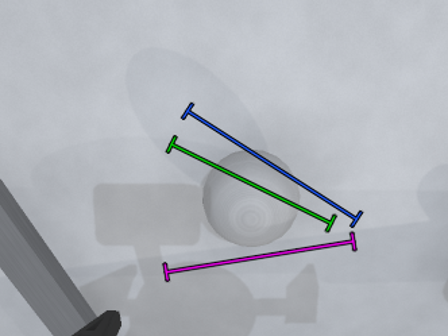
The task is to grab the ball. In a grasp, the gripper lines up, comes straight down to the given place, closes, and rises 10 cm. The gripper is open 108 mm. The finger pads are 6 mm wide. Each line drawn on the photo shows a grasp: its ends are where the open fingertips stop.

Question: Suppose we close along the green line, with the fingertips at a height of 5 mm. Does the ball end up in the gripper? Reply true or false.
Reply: true
